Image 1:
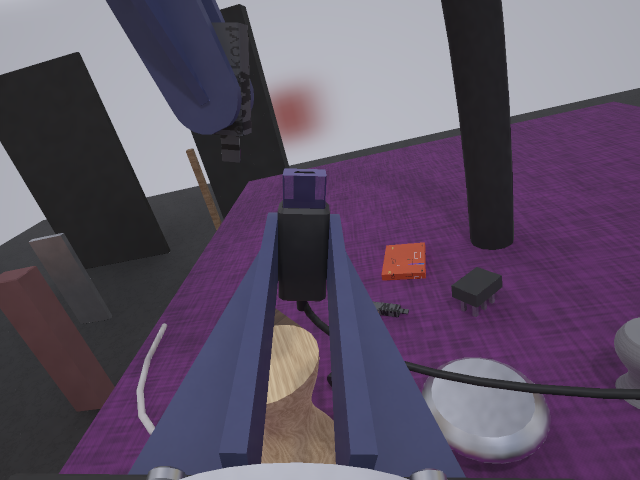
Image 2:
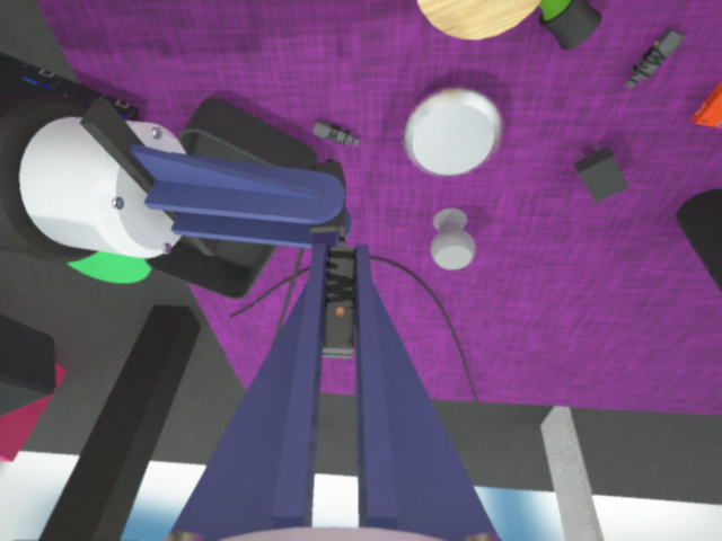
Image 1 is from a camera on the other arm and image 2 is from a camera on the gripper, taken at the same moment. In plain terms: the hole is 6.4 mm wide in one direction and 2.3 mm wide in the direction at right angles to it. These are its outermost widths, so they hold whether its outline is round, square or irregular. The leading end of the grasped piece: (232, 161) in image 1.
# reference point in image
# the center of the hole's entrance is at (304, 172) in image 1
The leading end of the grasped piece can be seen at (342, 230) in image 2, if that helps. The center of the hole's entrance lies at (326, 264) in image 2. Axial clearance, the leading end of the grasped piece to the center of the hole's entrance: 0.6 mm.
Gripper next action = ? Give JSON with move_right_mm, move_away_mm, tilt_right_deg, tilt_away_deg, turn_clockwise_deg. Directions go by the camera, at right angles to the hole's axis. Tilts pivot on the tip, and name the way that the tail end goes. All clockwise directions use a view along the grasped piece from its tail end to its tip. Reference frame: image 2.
{"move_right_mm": -4.8, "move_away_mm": 24.2, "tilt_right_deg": 1, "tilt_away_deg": 0, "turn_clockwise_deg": -13}
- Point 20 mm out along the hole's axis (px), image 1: (306, 99)
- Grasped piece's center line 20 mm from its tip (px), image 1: (228, 93)
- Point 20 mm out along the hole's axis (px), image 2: (324, 317)
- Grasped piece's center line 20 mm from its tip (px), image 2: (339, 291)
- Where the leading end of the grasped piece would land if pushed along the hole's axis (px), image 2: (342, 229)
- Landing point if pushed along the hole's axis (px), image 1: (232, 163)
